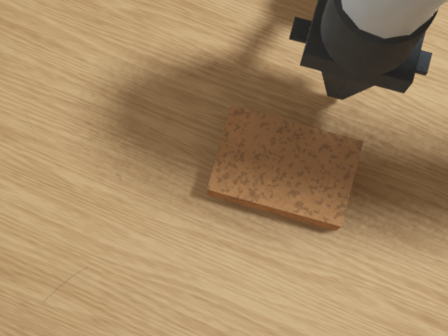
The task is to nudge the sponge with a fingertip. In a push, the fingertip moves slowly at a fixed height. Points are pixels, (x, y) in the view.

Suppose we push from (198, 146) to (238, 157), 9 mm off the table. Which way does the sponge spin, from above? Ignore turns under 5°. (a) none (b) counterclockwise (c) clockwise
a
